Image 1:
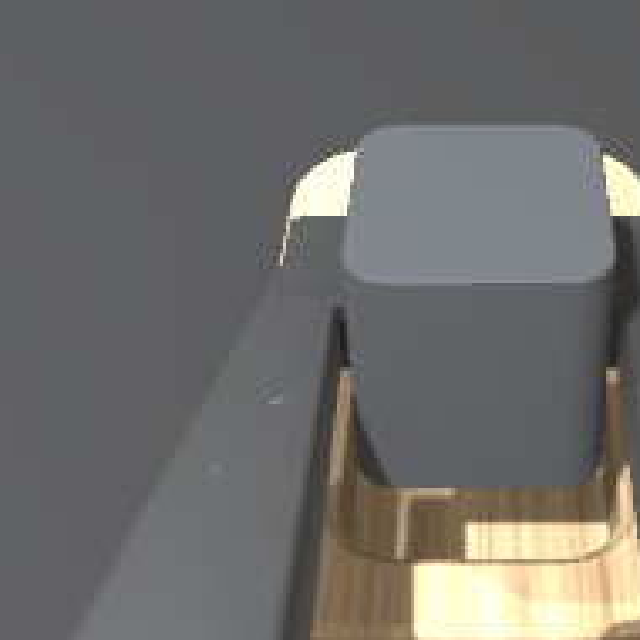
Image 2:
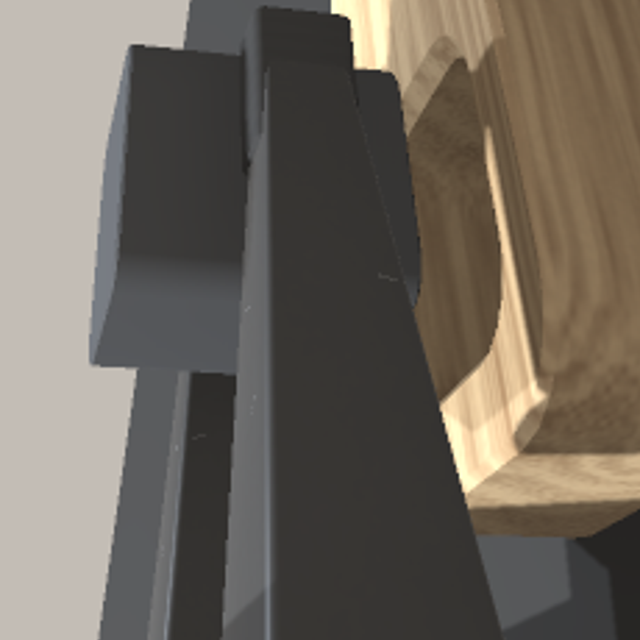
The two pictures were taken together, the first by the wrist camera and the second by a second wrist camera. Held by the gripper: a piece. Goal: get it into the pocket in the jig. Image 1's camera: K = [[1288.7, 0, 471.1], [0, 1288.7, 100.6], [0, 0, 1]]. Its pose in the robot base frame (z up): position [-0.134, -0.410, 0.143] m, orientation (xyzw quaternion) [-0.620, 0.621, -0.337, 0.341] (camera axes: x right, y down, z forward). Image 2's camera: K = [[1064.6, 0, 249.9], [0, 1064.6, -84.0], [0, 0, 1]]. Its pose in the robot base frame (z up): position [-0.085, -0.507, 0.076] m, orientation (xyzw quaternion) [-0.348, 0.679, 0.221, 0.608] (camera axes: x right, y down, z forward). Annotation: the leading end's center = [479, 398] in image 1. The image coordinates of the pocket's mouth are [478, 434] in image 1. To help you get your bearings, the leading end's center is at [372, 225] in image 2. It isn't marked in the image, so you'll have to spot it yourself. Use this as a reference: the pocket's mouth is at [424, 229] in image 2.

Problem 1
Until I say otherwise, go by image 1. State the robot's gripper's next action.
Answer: It's lined up and straight, so slide it straight in.

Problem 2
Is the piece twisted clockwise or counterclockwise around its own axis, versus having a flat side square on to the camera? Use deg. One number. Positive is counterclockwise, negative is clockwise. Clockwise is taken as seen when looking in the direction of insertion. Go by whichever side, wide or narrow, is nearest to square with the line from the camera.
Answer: +0.1
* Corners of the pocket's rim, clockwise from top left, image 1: [354, 340], [602, 340], [627, 546], [331, 546]
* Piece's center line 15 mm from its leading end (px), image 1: [478, 290]
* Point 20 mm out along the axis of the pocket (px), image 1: [478, 294]
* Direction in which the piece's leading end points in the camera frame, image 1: [0.00, 0.84, 0.54]
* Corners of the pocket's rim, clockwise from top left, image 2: [452, 29], [503, 315], [396, 426], [370, 170]
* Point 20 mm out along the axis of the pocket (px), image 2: [233, 213]
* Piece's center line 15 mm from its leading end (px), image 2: [228, 213]
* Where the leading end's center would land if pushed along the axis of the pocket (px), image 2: [424, 229]
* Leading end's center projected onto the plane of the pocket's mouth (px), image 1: [479, 434]
